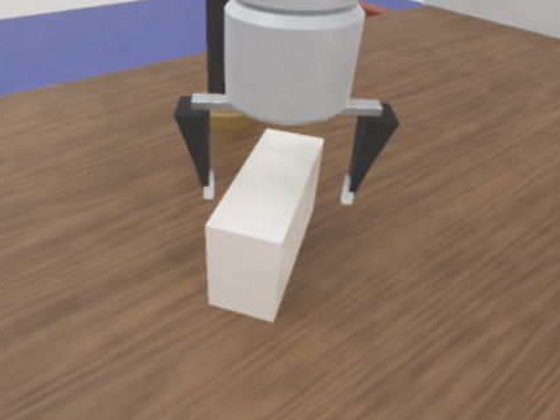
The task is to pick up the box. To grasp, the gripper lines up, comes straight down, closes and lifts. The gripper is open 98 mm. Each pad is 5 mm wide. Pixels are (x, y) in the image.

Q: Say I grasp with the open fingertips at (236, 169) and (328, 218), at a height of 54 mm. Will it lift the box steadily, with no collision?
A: Yes.
